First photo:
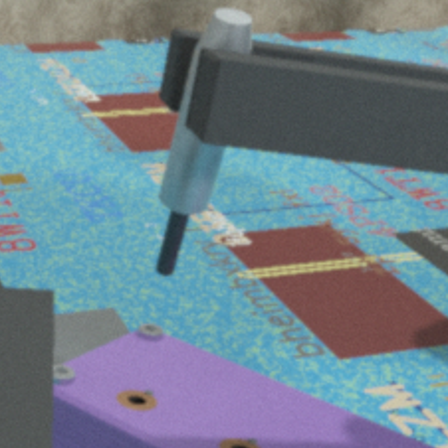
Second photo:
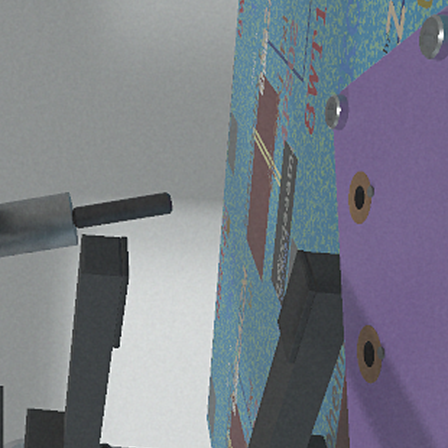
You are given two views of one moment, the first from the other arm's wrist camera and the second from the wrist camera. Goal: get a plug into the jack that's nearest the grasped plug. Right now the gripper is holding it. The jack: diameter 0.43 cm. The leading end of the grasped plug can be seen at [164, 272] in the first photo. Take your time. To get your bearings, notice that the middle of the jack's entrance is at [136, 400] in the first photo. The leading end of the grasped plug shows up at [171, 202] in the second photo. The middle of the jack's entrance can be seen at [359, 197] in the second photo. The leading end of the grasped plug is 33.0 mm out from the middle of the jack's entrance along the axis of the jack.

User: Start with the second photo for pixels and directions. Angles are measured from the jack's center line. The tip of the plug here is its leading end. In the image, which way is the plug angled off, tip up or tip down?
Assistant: Tip up
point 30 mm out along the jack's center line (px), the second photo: [191, 185]
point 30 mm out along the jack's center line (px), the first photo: [157, 278]
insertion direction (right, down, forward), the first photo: [-0.11, 0.90, 0.42]
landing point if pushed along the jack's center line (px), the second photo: [354, 215]
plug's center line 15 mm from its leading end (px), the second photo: [89, 215]

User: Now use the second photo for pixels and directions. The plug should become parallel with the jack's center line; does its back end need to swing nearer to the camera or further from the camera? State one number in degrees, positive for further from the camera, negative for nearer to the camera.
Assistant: -8.7

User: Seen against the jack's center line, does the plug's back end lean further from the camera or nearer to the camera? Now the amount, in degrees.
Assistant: 8.7° further

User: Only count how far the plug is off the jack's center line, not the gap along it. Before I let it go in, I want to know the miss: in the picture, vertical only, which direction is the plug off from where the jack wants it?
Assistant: Down

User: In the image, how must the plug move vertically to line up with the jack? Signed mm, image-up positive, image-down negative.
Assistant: +3.3 mm
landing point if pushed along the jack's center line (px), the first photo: [140, 409]

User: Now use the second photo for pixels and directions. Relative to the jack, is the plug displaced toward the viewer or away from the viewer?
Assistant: Away from the viewer

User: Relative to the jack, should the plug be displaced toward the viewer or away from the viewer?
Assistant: Toward the viewer
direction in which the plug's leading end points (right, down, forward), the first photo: [-0.13, 0.74, 0.65]

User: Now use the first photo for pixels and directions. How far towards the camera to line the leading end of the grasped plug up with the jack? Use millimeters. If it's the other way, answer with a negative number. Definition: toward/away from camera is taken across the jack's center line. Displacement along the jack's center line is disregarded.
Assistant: -3.7

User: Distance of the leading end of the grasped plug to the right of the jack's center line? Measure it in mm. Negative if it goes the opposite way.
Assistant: 1.1

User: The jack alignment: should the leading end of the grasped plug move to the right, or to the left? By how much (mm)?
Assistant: 1.1 mm left
